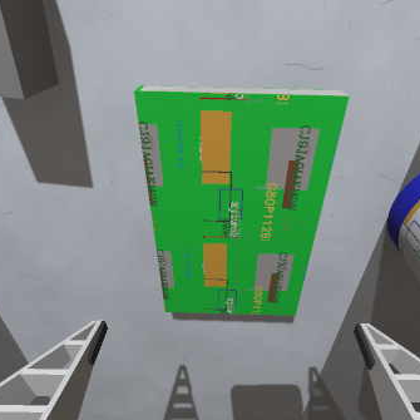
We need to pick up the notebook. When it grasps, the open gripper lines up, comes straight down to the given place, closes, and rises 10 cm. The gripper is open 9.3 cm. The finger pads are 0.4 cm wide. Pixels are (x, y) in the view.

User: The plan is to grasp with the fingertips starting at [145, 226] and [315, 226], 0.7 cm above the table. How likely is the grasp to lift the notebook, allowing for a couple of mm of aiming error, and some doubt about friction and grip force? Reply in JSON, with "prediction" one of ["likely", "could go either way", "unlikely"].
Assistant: {"prediction": "could go either way"}
